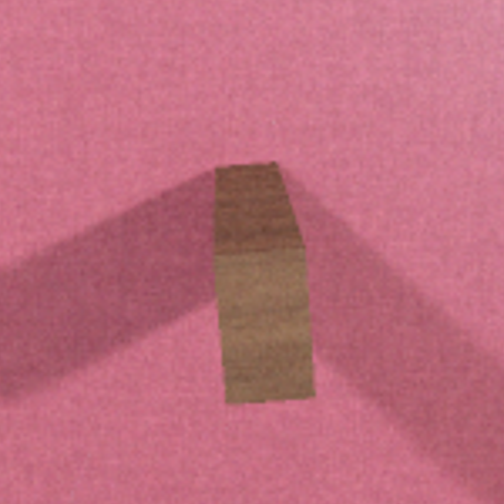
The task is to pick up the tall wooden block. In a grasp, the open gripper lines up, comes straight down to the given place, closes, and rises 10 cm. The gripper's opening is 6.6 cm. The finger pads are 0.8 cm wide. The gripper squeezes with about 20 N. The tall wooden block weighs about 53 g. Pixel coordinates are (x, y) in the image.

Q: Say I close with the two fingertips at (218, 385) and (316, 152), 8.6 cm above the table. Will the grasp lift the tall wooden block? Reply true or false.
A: true
